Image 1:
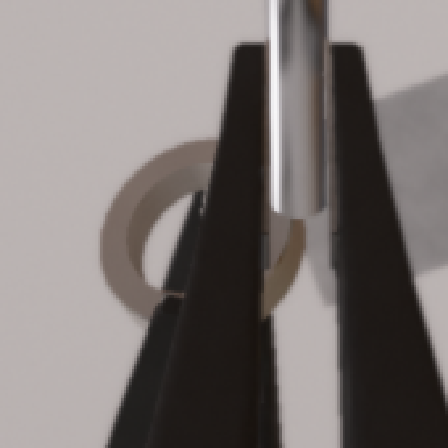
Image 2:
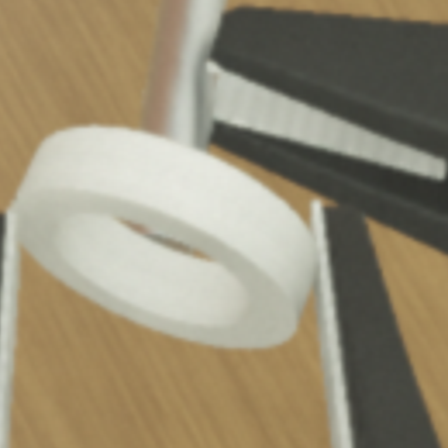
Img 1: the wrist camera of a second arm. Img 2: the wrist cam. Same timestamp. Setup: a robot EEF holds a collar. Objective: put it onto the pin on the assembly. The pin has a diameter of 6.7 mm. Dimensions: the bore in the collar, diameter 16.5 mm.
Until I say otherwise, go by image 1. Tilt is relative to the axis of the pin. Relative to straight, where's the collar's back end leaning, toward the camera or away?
It's leaning away from the camera.

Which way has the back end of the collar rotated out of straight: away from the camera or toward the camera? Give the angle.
Away from the camera, 13°

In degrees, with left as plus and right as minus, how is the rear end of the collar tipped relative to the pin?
-15°

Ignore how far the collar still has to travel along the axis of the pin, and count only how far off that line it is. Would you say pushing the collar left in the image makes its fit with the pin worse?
Yes

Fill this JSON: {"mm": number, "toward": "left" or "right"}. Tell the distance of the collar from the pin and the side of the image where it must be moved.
{"mm": 12.2, "toward": "right"}
